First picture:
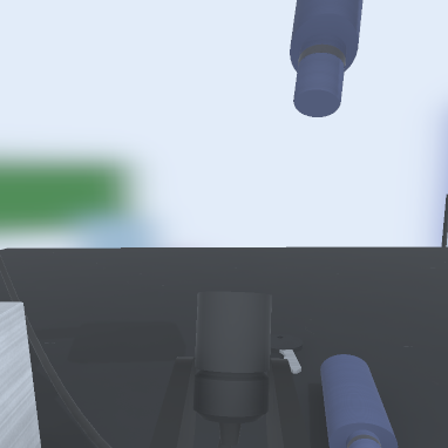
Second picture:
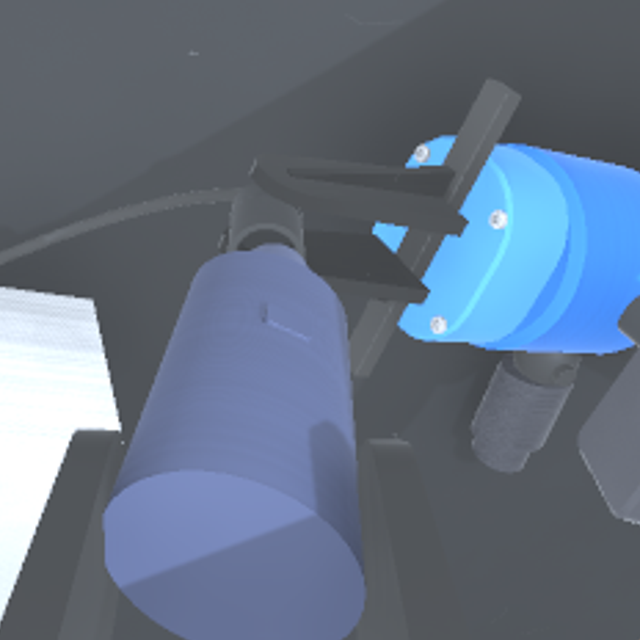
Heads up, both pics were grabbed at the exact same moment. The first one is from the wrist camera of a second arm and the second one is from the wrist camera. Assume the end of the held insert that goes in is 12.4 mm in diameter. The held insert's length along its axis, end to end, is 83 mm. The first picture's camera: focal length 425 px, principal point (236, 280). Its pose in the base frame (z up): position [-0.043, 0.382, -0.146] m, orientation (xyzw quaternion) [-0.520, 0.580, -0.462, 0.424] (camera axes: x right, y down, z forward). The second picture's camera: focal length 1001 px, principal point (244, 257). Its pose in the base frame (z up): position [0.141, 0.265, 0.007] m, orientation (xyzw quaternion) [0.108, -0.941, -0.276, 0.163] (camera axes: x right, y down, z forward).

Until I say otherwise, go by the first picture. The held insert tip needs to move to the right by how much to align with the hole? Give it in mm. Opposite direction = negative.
-19

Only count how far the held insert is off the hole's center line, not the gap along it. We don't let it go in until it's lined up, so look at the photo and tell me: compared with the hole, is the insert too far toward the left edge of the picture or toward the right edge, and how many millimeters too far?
Toward the right edge, 19 mm

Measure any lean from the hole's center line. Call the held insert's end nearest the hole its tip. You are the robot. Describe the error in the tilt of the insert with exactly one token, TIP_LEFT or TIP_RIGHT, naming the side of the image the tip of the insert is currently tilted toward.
TIP_LEFT

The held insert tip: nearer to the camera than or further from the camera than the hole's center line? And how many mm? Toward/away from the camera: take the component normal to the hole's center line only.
further, 9 mm

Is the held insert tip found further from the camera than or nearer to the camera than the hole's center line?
further

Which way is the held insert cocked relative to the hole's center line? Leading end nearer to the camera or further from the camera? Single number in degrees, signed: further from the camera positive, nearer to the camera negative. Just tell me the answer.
-6
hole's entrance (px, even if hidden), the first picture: (234, 294)
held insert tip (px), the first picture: (316, 104)
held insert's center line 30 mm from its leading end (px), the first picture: (328, 8)
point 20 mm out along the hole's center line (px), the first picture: (237, 211)
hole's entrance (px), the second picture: (266, 258)
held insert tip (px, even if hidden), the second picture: (273, 277)
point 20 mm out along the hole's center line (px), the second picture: (266, 300)
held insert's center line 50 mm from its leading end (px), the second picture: (255, 407)
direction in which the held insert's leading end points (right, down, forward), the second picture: [0.07, -0.30, 0.95]
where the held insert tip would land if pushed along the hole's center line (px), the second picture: (272, 170)
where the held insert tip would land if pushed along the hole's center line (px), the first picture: (313, 298)

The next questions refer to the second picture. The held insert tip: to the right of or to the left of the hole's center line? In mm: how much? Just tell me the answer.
right, 1 mm

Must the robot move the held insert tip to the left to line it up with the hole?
yes

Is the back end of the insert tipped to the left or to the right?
left

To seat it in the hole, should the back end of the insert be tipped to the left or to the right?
right
